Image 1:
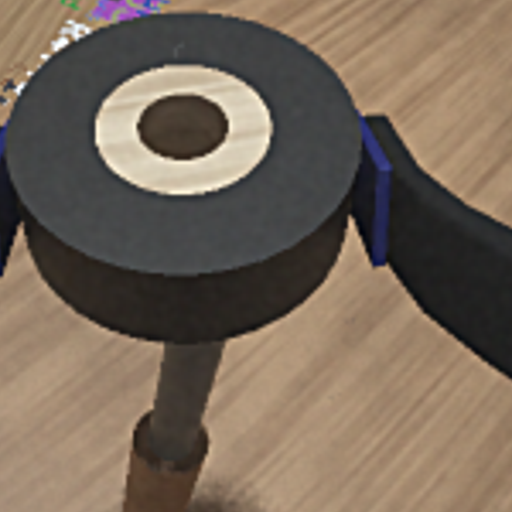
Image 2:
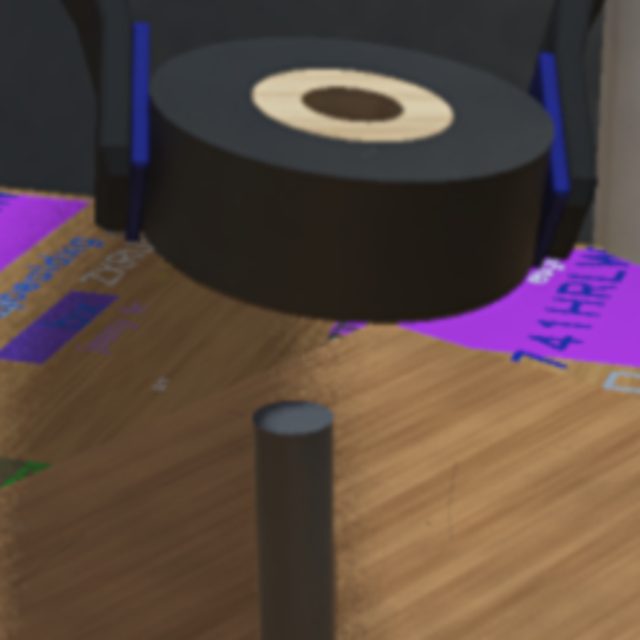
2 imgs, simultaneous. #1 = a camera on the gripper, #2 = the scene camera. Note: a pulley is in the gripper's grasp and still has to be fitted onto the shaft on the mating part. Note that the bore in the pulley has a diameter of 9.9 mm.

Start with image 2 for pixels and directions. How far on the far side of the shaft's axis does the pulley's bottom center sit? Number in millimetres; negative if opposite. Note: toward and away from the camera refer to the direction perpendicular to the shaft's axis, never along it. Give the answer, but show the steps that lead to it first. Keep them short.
Image 2: bottom at [335, 243], shaft at [292, 416]
Image 1: bottom at [185, 207], shaft at [203, 308]
Let g be the gap along the axis, d the offset away from image 2's camera, and s the offset to the right in image 2
s ≈ 4.5 mm
In image 2 it looks 16.7 mm out along the axis: 0.92 g + 0.4 d = 16.7
In image 1 it looks 11.1 mm out along the axis: 0.49 g - 0.86 d - 0.13 s = 11.1
Solving: g = 19.3 mm, d = -2.6 mm
Answer: -2.6
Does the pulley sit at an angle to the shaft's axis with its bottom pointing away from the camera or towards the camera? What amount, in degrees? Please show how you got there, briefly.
If it were straight, the pulley would be seen about 71° from end-on
It's seen about 68° from end-on
Its rear end leans 71 - 68 = 3° towards the camera, so its bottom points away from the camera
Answer: away, 3 degrees
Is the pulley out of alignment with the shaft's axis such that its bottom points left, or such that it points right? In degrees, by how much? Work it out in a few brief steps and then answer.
Bottom at [335, 243]
10 mm back along its center line: [347, 145]
If it were straight, that would be at [335, 142]
The difference has a component of 12.6 px right
At about 10.49 px/mm, that's 12.6 / 10.49 = 1.2 mm
Its rear end leans asin(1.2 / 10) = 7° that way, so its bottom points left
Answer: left, 7 degrees
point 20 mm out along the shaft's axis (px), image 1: [223, 226]
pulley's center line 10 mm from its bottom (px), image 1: [183, 150]
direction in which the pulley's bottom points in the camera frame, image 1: [0.00, 0.73, 0.68]
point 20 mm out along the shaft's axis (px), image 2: [289, 230]
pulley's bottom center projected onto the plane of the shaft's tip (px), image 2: [337, 426]
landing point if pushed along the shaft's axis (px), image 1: [171, 288]
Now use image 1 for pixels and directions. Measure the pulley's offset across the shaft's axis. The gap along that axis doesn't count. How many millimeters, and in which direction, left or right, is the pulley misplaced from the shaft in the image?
4.8 mm, left
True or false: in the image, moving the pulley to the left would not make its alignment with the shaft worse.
False
